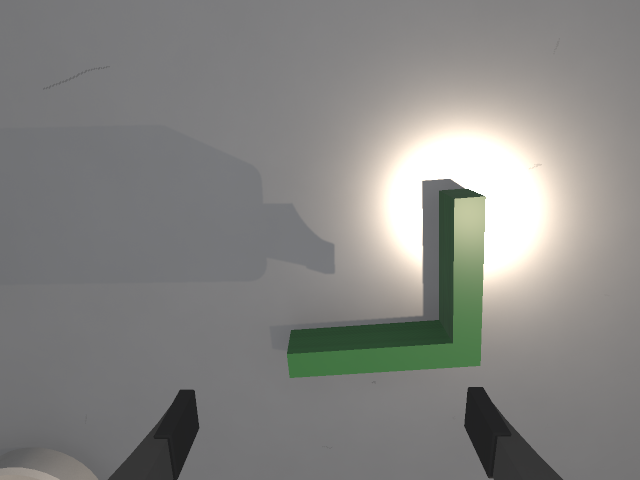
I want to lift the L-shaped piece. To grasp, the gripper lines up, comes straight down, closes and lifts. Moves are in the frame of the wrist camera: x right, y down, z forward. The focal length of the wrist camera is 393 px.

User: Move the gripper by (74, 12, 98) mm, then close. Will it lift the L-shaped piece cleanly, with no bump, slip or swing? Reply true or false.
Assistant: false

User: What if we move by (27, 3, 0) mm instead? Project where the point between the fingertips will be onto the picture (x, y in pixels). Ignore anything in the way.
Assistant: (408, 417)

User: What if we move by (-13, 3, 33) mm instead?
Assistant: (298, 380)
